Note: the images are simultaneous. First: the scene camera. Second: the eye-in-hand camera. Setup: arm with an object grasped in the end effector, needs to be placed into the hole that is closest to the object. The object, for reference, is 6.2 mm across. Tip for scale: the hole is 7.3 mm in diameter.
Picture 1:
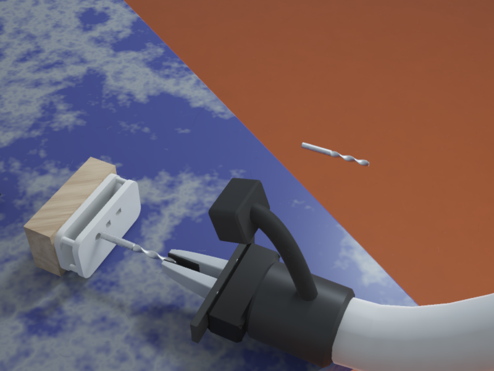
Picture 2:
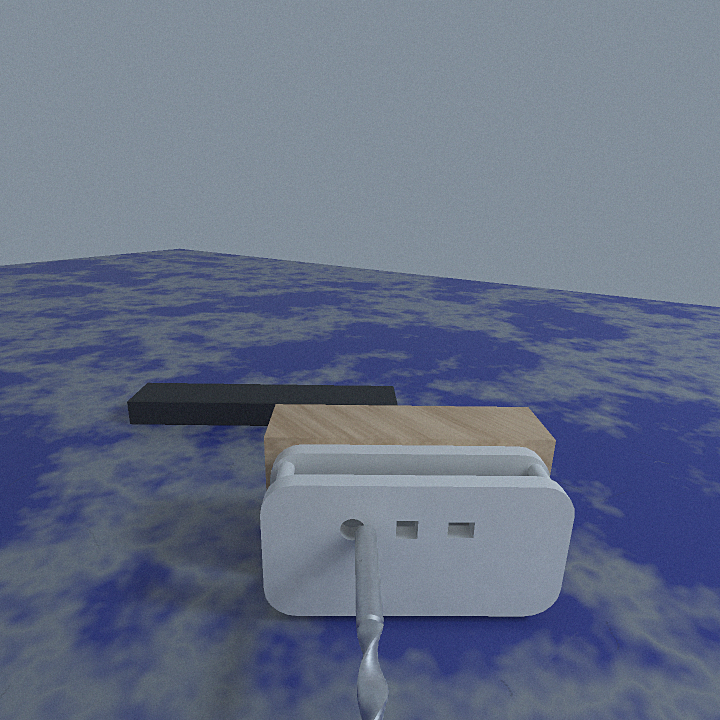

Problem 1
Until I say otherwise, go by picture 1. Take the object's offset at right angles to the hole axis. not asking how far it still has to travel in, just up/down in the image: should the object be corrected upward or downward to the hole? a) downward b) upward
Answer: a

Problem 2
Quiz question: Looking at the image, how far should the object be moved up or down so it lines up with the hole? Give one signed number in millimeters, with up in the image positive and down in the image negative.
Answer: -3.0 mm

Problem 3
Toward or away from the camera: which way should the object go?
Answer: Toward the camera

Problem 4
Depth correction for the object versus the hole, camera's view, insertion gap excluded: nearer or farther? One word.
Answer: nearer

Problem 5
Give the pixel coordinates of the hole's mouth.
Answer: (97,236)

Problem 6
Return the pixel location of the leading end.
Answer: (101,234)

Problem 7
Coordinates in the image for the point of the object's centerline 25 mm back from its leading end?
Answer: (127,244)

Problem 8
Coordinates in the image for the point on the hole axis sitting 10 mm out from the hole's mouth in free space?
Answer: (107,240)

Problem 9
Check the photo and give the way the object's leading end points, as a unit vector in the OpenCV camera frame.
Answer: [-0.90, -0.31, 0.30]

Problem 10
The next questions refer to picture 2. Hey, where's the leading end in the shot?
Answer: (365,533)

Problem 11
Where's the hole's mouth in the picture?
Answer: (352,529)

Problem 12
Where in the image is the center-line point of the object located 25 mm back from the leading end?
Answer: (368,602)

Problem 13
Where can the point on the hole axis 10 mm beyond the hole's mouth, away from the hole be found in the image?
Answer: (352,553)

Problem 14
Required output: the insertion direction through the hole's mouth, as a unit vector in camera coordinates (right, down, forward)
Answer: [-0.02, -0.32, 0.95]

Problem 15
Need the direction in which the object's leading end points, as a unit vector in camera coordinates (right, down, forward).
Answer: [-0.02, -0.32, 0.95]

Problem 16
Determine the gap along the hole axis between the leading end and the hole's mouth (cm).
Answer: 0.14

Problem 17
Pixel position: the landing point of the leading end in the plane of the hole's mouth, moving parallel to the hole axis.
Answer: (365,530)

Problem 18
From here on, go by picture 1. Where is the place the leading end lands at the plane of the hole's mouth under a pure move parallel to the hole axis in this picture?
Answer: (100,233)

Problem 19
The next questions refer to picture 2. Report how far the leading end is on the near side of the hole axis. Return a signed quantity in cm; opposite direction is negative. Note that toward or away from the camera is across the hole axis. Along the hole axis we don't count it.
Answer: -0.02
